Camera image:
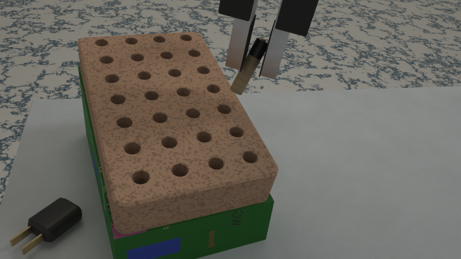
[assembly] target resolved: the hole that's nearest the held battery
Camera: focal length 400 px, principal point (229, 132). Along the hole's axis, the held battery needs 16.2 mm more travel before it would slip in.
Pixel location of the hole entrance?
(224, 108)

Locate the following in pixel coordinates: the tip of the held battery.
(235, 92)

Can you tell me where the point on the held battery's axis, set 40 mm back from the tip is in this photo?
(260, 45)

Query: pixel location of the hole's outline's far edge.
(225, 104)

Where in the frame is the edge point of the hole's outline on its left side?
(217, 107)

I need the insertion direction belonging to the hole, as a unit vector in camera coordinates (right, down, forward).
[-0.17, 0.71, 0.69]

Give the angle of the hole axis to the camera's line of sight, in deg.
50 degrees

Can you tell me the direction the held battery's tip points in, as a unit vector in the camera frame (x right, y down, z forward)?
[-0.47, 0.84, 0.27]

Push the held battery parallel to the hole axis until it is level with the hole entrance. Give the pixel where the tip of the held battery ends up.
(231, 107)

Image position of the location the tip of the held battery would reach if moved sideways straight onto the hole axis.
(227, 93)

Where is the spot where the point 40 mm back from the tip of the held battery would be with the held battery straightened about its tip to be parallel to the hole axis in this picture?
(245, 48)

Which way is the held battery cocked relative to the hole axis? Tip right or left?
left

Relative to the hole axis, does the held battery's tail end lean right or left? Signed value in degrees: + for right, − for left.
16

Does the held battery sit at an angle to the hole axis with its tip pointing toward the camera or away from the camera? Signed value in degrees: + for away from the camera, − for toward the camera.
-27

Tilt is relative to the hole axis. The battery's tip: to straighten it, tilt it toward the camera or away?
Away, by 27°.

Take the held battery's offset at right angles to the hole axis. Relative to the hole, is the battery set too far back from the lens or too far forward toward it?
Too far back from the lens, 4 mm.

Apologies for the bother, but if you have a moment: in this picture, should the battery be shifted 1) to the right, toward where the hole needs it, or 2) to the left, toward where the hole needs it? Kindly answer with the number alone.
2

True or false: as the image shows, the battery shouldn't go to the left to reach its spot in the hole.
False
